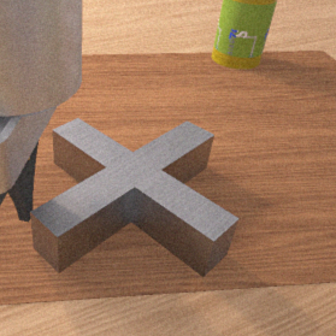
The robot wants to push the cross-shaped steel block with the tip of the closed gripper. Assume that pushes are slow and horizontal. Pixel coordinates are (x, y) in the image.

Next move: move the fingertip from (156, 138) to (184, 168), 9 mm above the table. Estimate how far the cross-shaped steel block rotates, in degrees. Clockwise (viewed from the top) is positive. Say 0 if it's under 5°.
18
